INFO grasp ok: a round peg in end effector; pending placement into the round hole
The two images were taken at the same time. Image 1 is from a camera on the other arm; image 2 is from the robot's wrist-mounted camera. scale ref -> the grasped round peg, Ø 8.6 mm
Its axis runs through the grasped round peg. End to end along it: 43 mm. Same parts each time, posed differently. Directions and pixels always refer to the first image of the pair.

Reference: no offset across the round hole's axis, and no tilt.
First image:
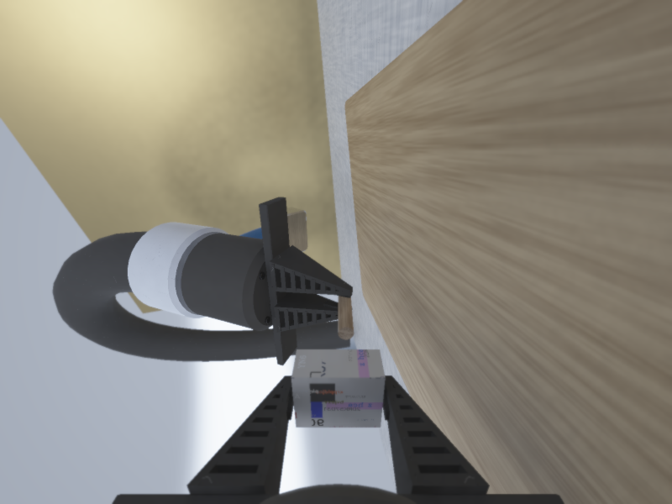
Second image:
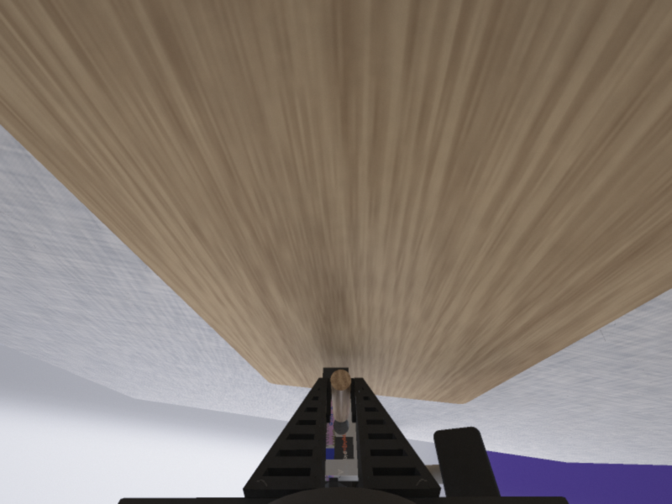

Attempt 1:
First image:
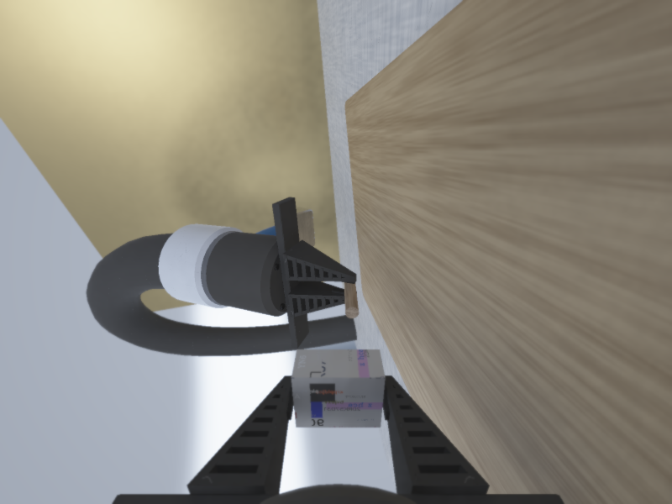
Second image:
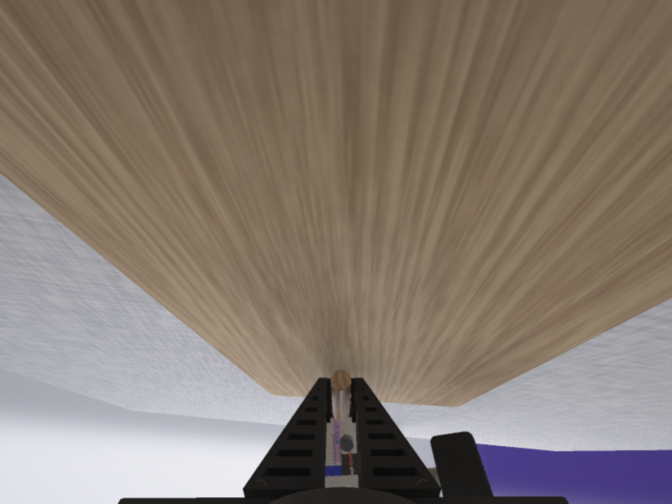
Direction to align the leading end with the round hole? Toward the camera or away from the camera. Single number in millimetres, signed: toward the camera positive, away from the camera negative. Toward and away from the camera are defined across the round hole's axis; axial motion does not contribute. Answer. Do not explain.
+3.6
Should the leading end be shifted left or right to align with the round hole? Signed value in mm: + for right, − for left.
-4.2
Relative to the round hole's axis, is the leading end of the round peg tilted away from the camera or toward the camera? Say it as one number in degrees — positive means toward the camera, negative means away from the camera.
0
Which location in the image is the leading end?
x=352, y=312
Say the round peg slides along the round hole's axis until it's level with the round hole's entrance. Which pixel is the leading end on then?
x=356, y=370

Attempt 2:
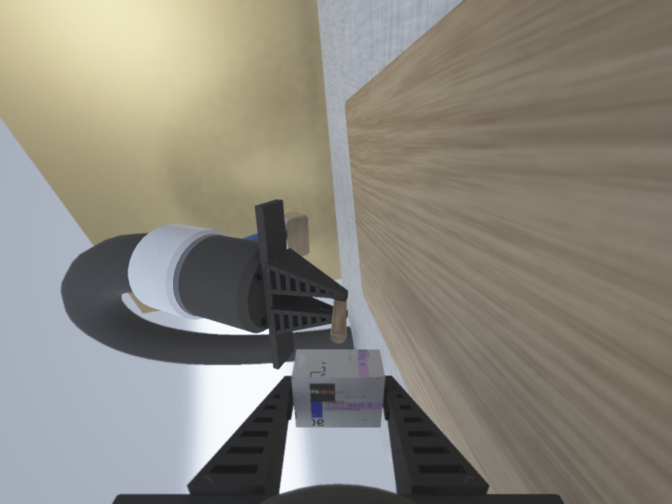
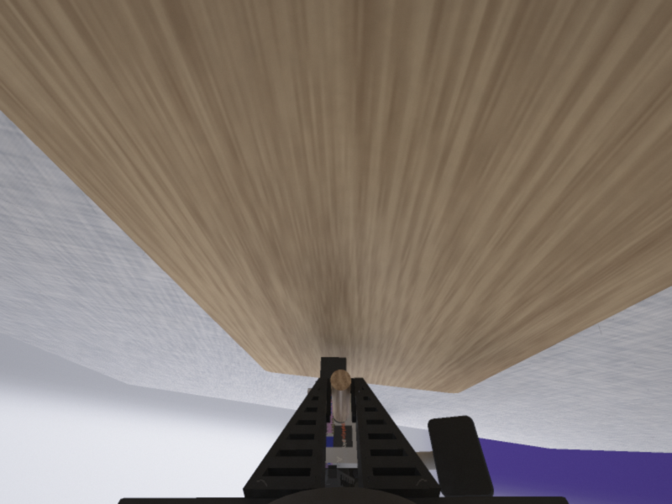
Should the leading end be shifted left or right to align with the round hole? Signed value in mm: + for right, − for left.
+4.2
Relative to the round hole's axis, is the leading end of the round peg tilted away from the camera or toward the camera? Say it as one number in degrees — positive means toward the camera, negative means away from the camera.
+2
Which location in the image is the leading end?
x=338, y=337
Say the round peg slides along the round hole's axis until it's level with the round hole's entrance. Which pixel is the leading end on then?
x=338, y=365
